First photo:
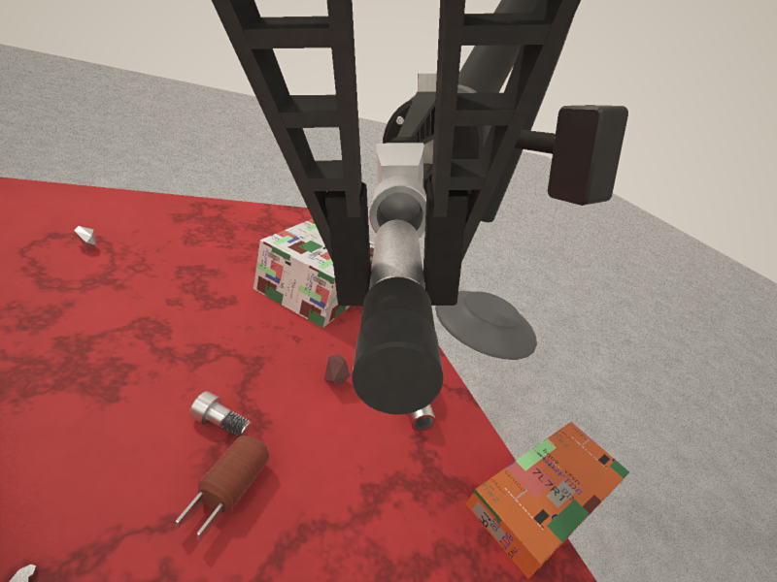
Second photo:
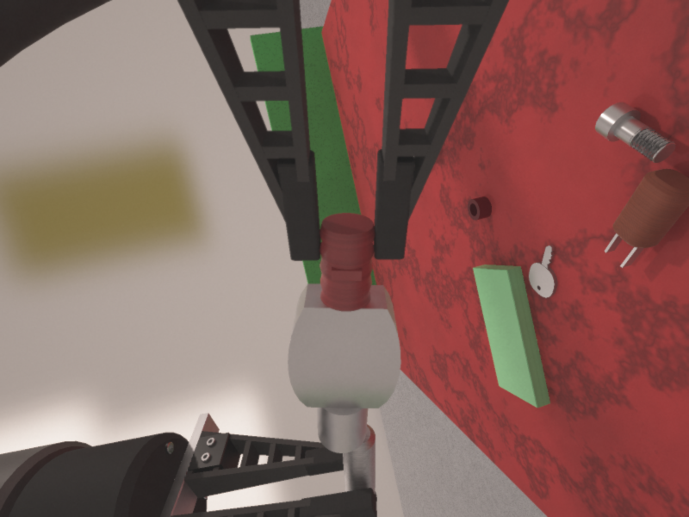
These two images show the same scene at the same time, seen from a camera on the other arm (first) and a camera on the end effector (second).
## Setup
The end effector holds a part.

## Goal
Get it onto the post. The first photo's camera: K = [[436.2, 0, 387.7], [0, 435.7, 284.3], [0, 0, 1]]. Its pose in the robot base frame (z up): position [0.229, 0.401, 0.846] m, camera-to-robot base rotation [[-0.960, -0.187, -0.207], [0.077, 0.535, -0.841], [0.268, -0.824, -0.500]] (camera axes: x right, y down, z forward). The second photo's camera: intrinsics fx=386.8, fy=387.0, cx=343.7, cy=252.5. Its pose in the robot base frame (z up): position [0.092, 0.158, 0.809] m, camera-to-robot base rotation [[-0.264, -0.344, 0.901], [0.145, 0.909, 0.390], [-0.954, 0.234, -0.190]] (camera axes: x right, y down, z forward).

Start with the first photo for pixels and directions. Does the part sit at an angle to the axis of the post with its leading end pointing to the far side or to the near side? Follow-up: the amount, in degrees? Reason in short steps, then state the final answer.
Leading end at (399, 215)
50 mm back along its center line: (400, 186)
If it were straight, that would be at (398, 179)
The difference has a component of 6.8 px to the far side
At about 2.44 px/mm, that's 6.8 / 2.44 = 2.8 mm
Its back end leans asin(2.8 / 50) = 3° that way, so its leading end points to the near side
Answer: Near side, 3 degrees
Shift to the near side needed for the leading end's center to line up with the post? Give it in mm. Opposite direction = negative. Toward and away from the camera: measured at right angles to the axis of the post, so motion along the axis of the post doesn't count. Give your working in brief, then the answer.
The first photo: leading end at (399, 215), post at (397, 238)
The second photo: leading end at (341, 430), post at (358, 433)
Let g be the gap along the axis, d the offset away from the first photo's camera, and s the offset to the right in the first photo
s ≈ 0.9 mm
In the first photo it looks 6.9 mm out along the axis: 0.34 g - 0.94 d + 0.01 s = 6.9
In the second photo it looks 0.9 mm out along the axis: 0.59 g - 0.8 s = 0.9
Solving: g = 2.7 mm, d = -6.3 mm
Answer: -6.3
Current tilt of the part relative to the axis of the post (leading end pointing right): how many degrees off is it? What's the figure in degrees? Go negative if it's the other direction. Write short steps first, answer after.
Leading end at (399, 215)
50 mm back along its center line: (400, 186)
If it were straight, that would be at (398, 179)
The difference has a component of 1.1 px right
At about 2.44 px/mm, that's 1.1 / 2.44 = 0.5 mm
Its back end leans asin(0.5 / 50) = 1° that way, so its leading end points left
Answer: -1
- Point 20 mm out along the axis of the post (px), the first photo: (396, 218)
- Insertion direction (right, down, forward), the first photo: [-0.02, 0.44, -0.90]
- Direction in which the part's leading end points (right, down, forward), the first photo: [-0.03, 0.39, -0.92]
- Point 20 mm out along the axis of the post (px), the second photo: (357, 397)
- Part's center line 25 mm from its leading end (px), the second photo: (343, 384)
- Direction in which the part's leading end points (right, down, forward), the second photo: [-0.02, 0.87, 0.49]
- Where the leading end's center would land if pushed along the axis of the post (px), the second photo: (342, 435)
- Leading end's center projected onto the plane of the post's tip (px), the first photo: (399, 218)
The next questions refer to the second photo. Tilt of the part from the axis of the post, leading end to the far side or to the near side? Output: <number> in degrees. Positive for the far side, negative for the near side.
+1
